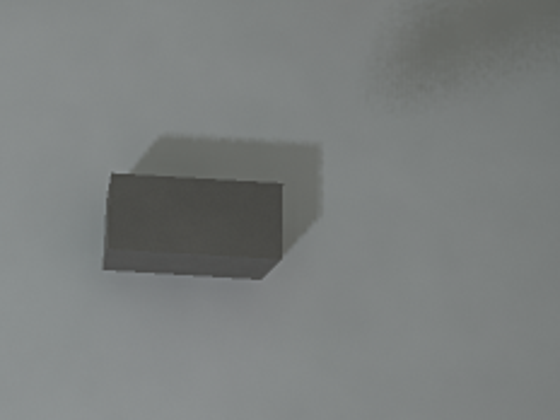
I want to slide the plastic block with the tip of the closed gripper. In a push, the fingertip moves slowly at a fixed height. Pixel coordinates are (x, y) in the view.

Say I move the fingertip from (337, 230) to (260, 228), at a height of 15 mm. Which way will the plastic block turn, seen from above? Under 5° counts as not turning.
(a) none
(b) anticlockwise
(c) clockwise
a
